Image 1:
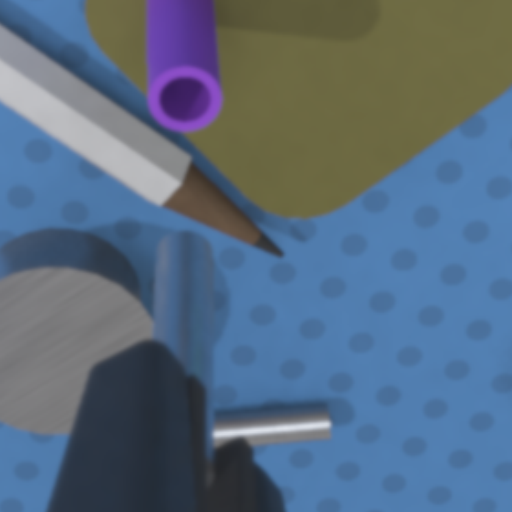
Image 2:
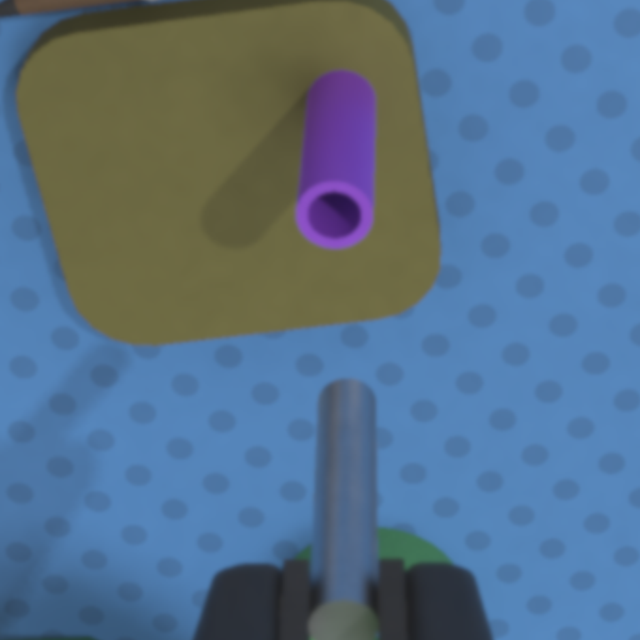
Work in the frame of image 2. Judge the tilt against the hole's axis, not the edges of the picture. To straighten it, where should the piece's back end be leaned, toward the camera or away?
It should be leaned away from the camera.
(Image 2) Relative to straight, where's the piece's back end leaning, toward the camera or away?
It's leaning toward the camera.
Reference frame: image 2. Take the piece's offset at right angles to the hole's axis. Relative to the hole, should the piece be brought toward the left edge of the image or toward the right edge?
It should be brought toward the left edge.
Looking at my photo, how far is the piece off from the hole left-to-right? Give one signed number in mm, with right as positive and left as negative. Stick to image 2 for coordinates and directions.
+2.5 mm
